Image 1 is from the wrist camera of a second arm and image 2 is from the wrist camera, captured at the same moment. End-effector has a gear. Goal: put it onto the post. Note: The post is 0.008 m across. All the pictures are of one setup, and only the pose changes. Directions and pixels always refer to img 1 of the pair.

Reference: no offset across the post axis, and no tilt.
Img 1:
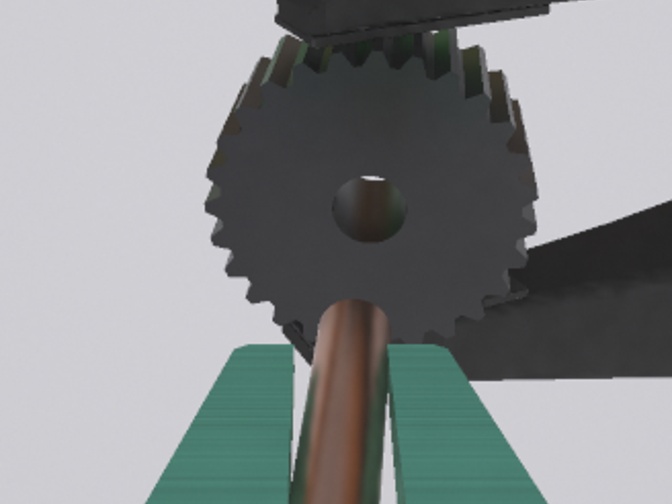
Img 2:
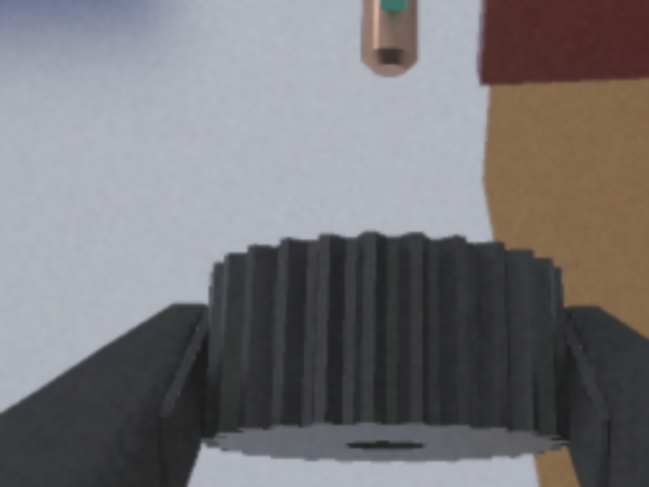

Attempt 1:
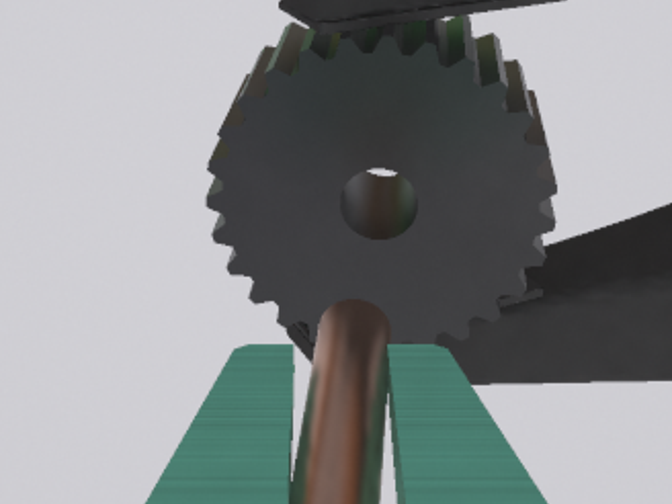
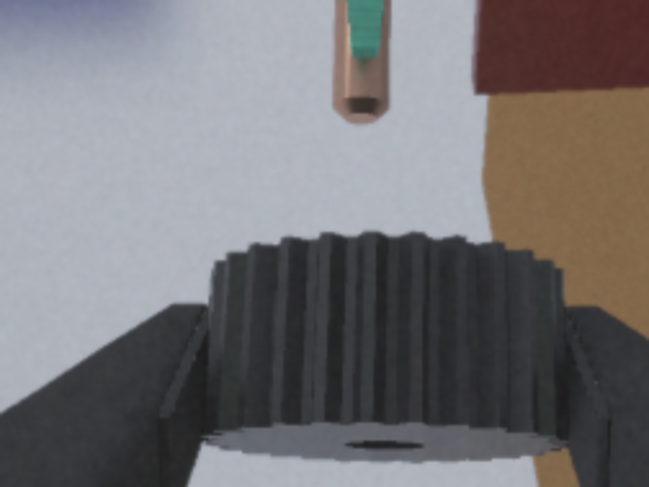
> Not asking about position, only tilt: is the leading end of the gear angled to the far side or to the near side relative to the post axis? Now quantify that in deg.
0°

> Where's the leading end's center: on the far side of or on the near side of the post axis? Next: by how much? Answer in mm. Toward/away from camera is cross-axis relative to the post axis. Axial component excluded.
Near side, 4.0 mm

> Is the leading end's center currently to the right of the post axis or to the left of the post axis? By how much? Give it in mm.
Right, 1.2 mm

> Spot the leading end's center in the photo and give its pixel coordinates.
[378, 204]

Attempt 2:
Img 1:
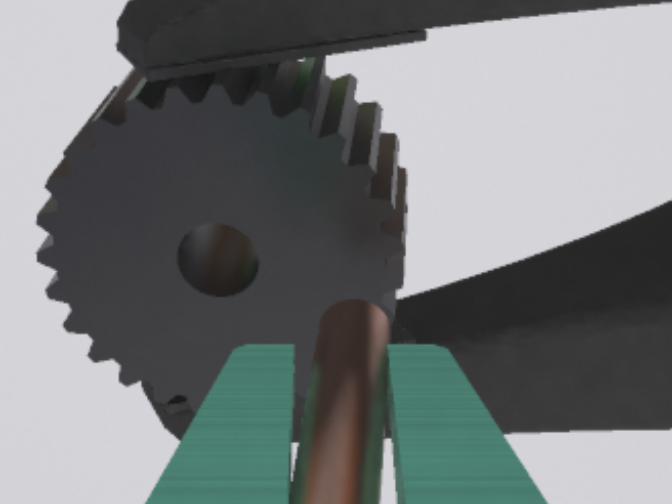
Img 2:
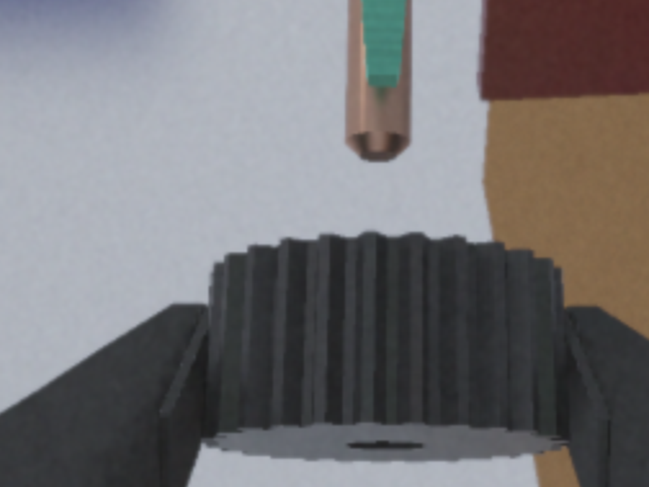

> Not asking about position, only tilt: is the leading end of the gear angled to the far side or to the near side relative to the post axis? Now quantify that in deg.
0°

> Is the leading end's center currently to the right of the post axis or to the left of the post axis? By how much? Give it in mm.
Left, 17.2 mm

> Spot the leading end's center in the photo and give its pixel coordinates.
[217, 260]

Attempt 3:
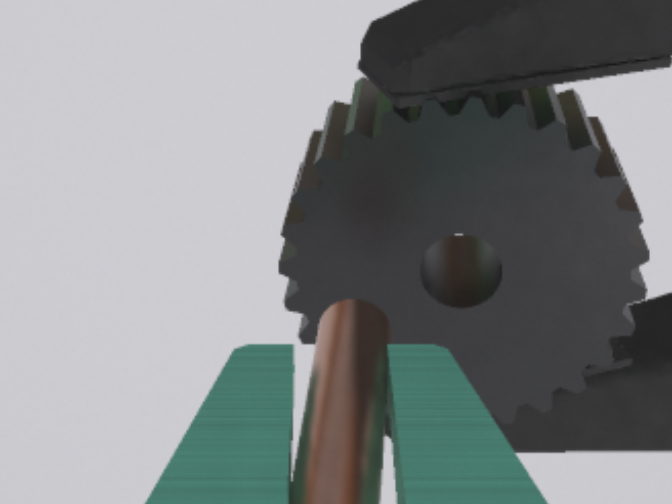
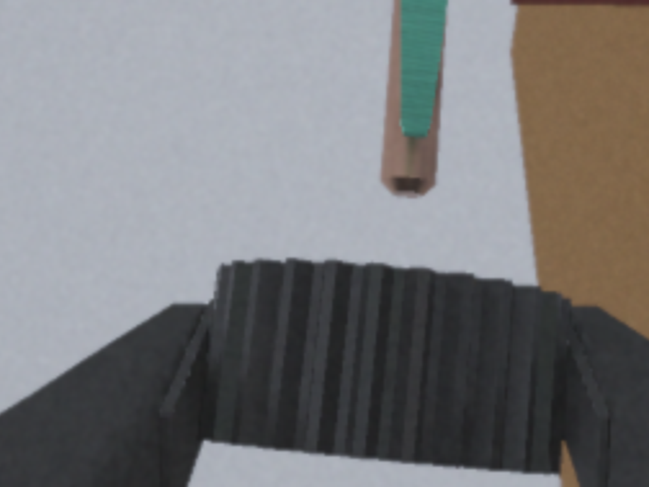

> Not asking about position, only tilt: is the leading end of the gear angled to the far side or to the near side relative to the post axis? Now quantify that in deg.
Near side, 1°

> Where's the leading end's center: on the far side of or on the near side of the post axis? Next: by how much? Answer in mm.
Far side, 0.8 mm

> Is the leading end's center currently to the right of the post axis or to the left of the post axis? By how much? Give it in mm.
Right, 12.0 mm

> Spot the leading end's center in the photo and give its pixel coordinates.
[460, 271]

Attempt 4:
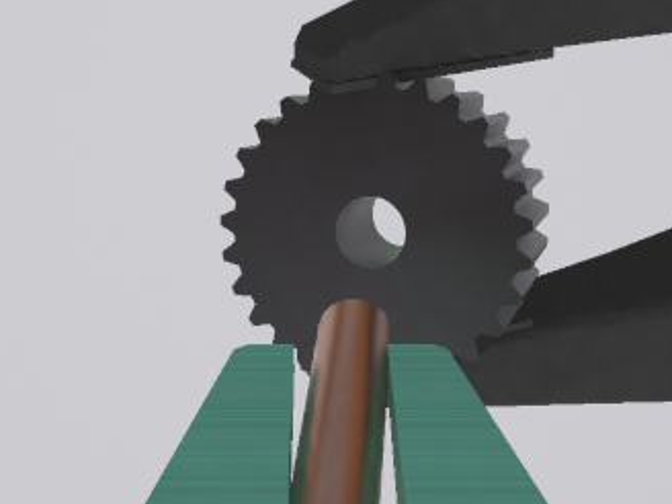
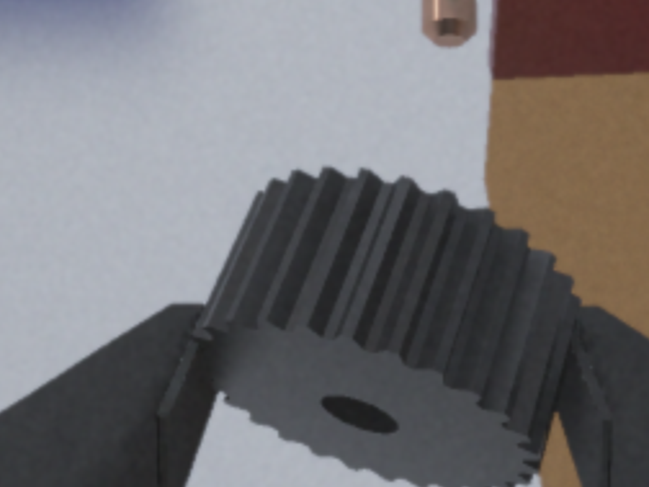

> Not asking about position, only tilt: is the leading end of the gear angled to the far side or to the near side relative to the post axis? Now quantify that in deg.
Near side, 17°

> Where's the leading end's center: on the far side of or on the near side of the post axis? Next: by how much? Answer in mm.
Far side, 5.0 mm

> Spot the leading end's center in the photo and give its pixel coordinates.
[370, 232]
